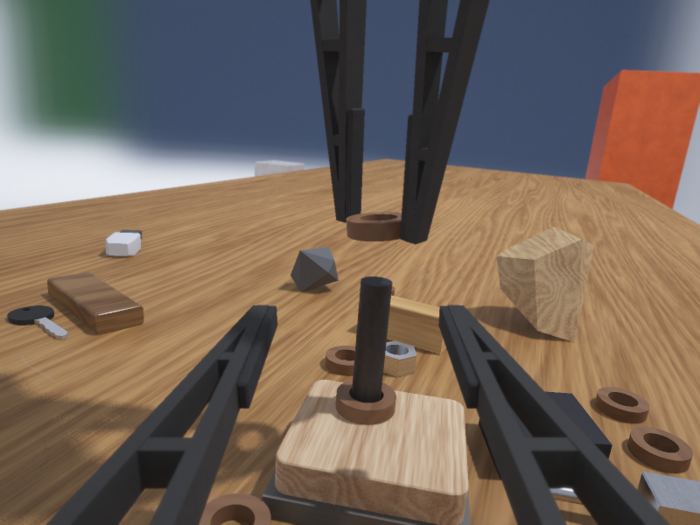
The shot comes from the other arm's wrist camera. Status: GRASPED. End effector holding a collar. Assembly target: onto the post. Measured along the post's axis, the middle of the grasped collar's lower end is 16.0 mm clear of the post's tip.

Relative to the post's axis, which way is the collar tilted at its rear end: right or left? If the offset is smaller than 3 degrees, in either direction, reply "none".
left

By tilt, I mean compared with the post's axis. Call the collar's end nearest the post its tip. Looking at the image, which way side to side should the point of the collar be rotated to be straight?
Left

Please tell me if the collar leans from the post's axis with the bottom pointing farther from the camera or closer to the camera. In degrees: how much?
0 degrees

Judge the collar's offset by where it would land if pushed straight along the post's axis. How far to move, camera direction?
3 mm toward the camera.

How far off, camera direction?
3 mm too far from the camera.

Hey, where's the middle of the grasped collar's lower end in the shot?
(379, 234)

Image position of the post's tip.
(376, 281)

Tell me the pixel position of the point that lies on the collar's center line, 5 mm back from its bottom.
(378, 220)

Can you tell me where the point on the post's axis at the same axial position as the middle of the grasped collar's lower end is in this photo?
(380, 236)

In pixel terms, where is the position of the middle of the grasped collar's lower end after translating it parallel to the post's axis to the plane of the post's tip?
(375, 278)
